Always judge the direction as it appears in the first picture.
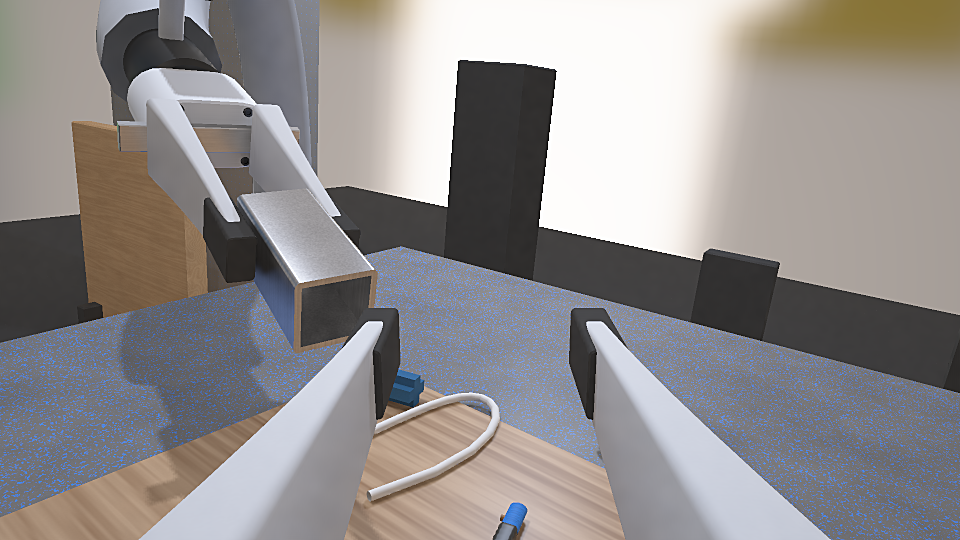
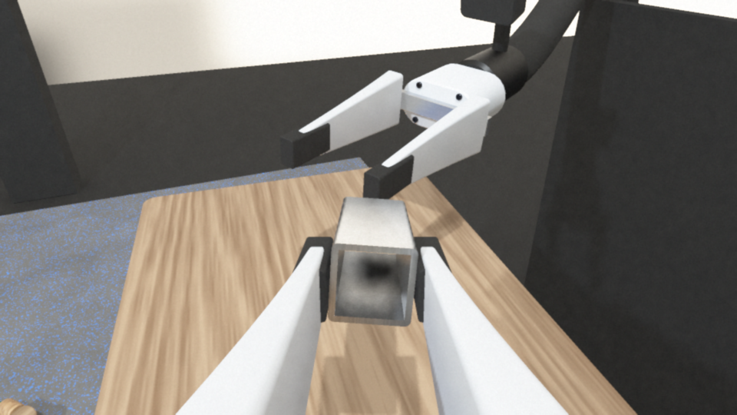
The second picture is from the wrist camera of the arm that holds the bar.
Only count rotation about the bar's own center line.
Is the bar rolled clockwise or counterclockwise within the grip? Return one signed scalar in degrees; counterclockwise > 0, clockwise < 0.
4
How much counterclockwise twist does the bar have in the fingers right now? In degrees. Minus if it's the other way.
4
